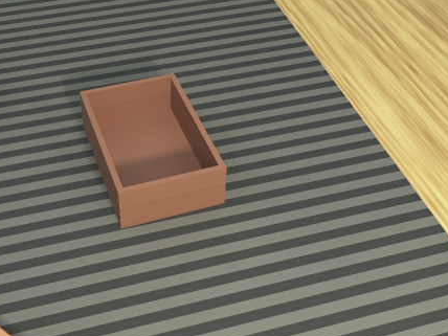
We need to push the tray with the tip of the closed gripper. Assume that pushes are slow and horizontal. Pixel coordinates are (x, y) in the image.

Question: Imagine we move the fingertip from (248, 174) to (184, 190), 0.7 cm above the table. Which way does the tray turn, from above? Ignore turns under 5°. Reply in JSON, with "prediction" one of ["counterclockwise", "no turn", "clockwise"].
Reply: {"prediction": "clockwise"}
